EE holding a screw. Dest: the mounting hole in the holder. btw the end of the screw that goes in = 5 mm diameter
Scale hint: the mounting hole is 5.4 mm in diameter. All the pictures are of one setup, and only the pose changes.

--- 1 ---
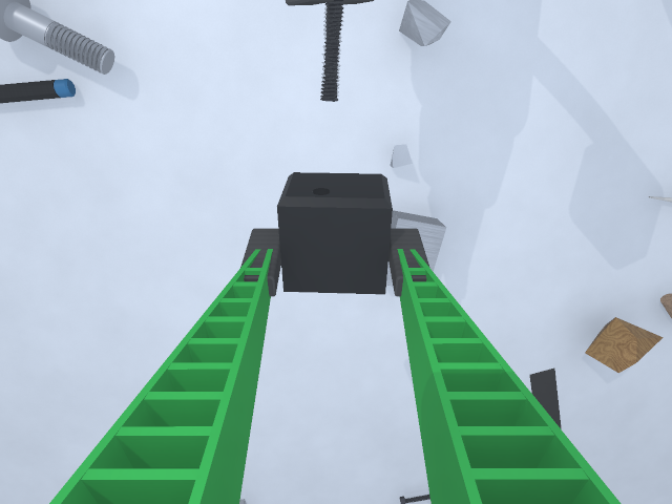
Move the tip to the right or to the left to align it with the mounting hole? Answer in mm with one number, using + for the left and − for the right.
2.5
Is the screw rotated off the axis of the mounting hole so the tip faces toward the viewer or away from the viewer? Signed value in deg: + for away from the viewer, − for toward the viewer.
-5
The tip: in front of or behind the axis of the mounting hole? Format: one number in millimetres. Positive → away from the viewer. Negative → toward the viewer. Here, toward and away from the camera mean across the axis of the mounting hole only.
1.7
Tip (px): (329, 100)
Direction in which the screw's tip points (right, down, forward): [-0.07, 0.90, 0.44]

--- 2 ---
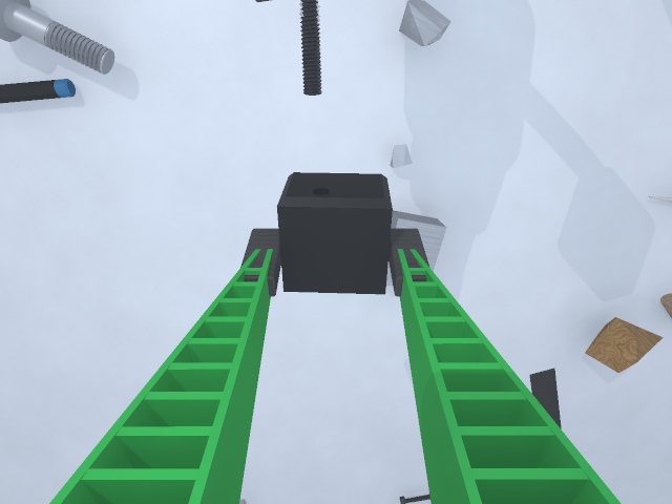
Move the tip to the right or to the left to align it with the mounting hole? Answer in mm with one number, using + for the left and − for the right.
-1.8
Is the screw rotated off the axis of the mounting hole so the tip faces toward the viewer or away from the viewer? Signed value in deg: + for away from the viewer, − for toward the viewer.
2
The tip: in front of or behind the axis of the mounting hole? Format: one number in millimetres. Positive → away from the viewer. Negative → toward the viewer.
1.4
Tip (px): (312, 93)
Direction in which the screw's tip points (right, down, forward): [0.01, 0.84, 0.55]

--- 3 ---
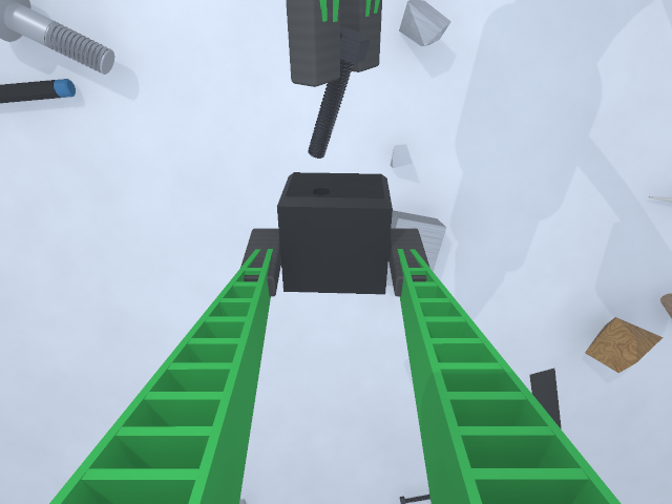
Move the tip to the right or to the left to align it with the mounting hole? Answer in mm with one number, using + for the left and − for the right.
-1.2
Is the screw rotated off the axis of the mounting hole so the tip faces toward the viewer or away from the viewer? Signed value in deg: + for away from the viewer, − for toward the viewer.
13
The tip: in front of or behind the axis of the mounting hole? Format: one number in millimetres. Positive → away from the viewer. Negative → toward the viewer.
-0.7
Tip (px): (316, 153)
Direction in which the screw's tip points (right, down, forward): [-0.29, 0.69, 0.66]

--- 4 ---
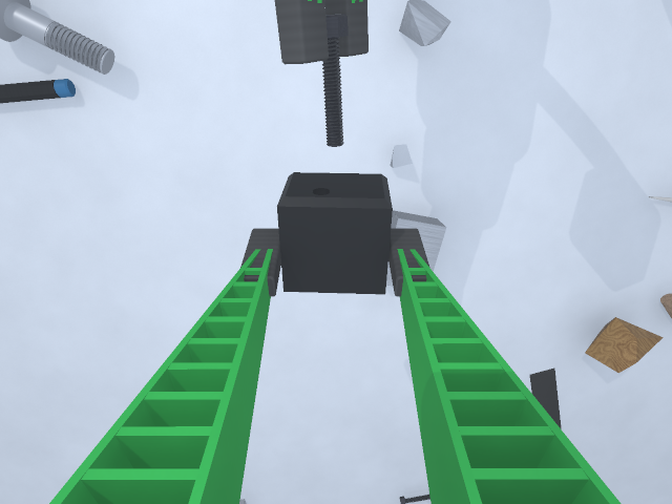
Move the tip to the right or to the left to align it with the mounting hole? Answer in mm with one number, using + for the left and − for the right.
4.1
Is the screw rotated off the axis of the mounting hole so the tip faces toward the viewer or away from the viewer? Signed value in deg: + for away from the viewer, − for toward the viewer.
0
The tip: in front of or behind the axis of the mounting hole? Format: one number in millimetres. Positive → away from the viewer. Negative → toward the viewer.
3.1
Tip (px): (335, 144)
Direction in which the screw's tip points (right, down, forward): [0.05, 0.86, 0.51]

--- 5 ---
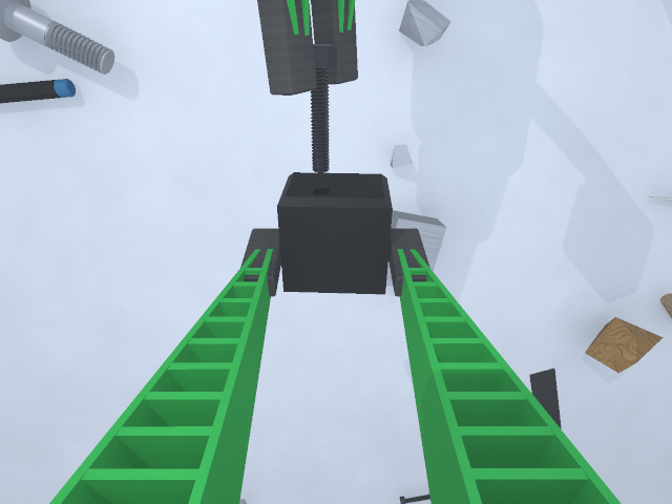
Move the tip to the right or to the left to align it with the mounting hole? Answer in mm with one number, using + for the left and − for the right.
0.0
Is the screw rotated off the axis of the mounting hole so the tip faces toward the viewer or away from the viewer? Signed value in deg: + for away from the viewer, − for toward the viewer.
0
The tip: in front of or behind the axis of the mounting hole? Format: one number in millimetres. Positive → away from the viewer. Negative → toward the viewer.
0.0
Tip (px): (320, 169)
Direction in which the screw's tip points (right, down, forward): [0.00, 0.85, 0.52]

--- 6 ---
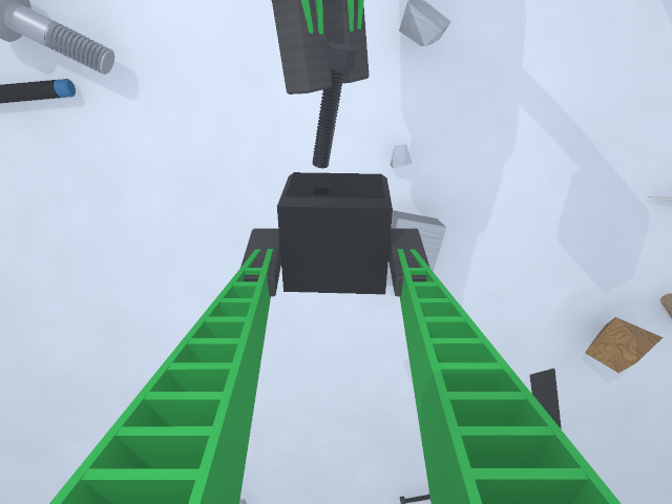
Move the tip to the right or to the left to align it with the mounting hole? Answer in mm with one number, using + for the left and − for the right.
-0.1
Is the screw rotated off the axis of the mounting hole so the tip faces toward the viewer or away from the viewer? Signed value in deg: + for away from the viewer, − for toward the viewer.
7
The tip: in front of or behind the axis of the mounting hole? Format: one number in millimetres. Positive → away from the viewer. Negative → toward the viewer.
3.3
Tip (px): (320, 164)
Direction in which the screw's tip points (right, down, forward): [-0.17, 0.78, 0.60]
